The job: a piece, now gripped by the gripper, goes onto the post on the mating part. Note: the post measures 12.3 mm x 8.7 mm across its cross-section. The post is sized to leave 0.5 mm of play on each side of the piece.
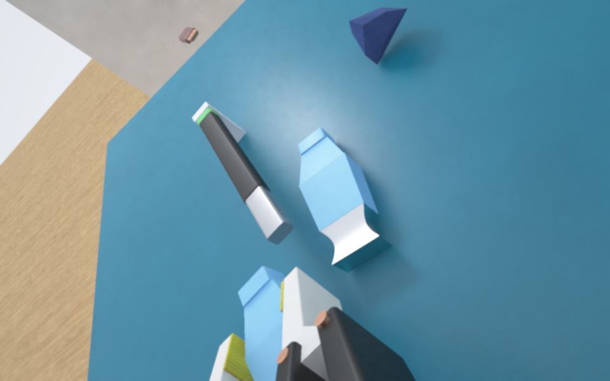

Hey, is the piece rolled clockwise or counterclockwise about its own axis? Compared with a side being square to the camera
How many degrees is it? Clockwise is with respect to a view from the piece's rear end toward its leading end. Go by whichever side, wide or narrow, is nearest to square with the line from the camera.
counterclockwise, 32°
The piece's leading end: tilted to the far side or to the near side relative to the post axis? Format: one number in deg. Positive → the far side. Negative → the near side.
1
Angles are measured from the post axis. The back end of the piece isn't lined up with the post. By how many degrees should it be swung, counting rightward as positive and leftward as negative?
+2°
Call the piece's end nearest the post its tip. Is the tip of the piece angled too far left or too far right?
Too far right
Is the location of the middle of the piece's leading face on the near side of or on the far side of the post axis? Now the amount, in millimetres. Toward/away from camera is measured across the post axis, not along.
far side, 9.0 mm
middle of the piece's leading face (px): (260, 282)
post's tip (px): (280, 233)
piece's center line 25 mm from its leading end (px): (280, 327)
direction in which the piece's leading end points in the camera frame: [-0.41, -0.56, 0.72]
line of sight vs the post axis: 48°
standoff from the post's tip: 11.9 mm
